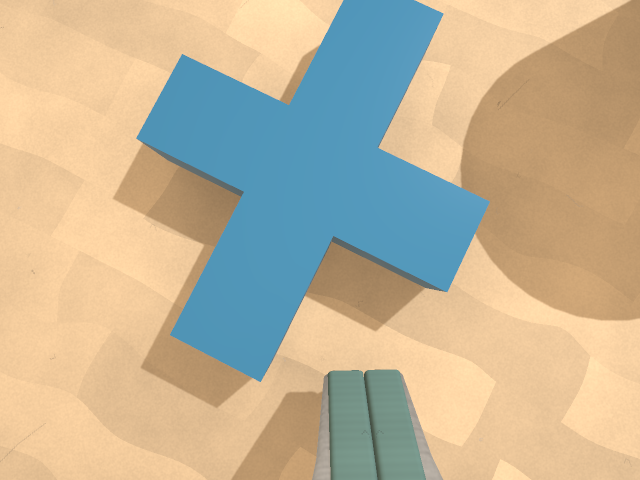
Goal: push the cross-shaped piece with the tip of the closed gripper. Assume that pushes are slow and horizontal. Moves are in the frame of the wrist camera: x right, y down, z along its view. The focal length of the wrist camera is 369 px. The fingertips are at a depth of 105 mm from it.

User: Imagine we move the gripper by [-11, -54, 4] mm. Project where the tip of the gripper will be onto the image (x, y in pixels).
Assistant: [324, 204]

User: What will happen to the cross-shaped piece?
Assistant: It slides along with almost no turn.
